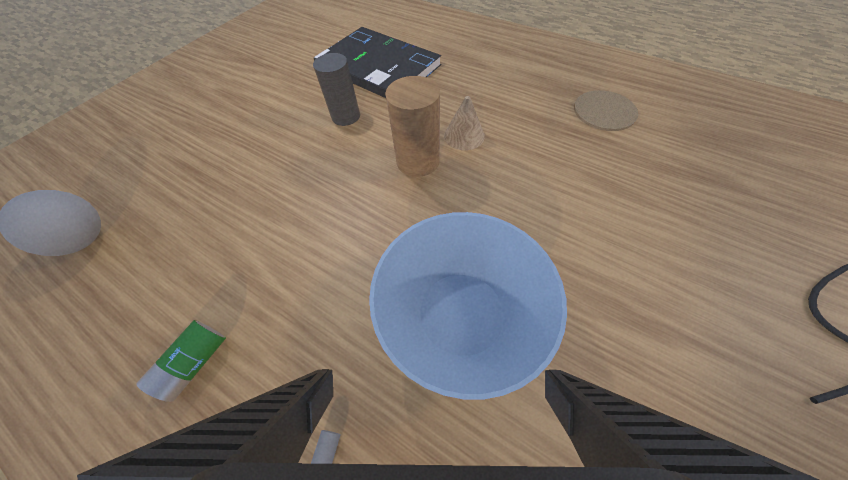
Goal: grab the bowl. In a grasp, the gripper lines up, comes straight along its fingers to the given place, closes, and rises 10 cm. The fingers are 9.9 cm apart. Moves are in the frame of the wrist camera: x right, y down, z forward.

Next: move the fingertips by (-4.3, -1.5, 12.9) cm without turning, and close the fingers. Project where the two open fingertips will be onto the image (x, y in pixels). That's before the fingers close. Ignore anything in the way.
(326, 299) and (438, 298)

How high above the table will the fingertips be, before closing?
4.4 cm

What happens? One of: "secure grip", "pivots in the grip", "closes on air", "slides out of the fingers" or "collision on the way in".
pivots in the grip

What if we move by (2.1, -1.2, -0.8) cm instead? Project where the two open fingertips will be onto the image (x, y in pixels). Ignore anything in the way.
(375, 363) and (599, 363)

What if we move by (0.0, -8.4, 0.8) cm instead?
(337, 208) and (538, 204)

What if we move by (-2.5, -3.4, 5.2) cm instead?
(318, 292) and (472, 291)

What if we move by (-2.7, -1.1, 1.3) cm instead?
(287, 350) and (480, 350)

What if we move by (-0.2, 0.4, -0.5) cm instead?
(325, 397) and (543, 398)

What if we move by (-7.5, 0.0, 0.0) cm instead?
(175, 382) and (382, 383)

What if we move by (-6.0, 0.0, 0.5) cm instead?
(214, 378) and (415, 378)
